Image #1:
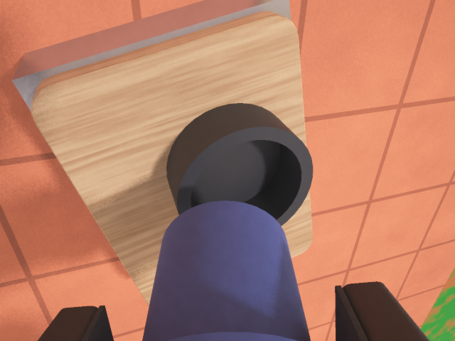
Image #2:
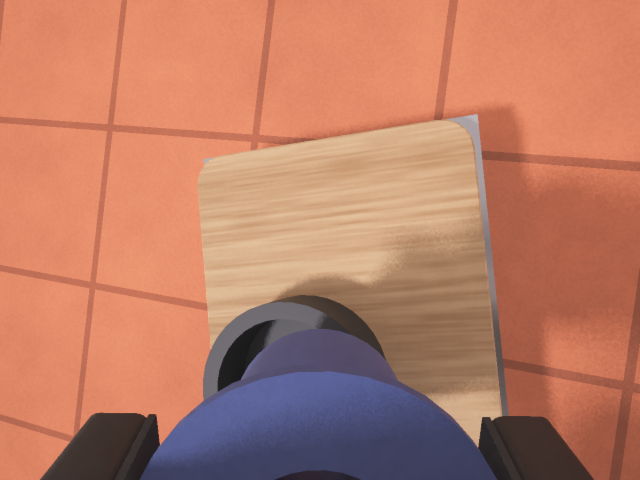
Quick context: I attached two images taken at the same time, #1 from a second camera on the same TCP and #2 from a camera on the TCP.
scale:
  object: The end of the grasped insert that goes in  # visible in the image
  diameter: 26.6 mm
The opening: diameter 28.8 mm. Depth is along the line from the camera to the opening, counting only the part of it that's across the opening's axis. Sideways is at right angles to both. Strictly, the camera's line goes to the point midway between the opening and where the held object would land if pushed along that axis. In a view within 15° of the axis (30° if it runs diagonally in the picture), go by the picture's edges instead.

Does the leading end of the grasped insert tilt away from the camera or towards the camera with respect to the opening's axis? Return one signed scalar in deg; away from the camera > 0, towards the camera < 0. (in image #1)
+9
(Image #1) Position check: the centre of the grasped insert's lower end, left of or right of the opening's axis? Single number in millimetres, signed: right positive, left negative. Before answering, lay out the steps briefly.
Leading end at [224, 251], opening at [248, 192]
Gap along the axis ≈ 13.2 mm
Pushed straight in, it lands at [207, 211]
Its miss has a component of 45.4 px left
Scale that way ≈ 4.13 px/mm
Offset = 45.4 / 4.13 = 11.0 mm
So: -11.0
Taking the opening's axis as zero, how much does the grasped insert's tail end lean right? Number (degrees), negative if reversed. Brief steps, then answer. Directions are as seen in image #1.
Leading end at [224, 251]
10 mm back along its center line: [225, 289]
If it were straight, that would be at [241, 289]
The difference has a component of 13.8 px left
At about 5.34 px/mm, that's 13.8 / 5.34 = 2.6 mm
Its tail end leans asin(2.6 / 10) = 15° that way, so its leading end points right
So: -15
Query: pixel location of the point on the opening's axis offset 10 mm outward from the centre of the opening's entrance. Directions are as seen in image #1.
[264, 218]
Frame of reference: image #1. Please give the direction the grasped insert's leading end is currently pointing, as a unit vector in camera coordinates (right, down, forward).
[-0.02, -0.52, 0.85]
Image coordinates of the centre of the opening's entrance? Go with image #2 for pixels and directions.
[285, 395]
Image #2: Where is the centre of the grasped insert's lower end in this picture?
[319, 412]
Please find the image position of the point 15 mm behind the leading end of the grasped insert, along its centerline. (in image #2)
[318, 462]
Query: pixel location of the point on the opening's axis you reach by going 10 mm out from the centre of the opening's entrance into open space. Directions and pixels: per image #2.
[264, 412]
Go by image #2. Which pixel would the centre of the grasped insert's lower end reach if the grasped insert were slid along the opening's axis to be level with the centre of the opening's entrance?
[340, 388]
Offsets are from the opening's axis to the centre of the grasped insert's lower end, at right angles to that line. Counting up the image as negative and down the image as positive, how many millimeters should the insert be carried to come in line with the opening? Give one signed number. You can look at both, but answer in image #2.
+2.2 mm
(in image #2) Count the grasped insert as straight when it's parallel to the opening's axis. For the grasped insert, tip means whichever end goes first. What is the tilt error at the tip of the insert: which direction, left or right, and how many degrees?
Left, 17°
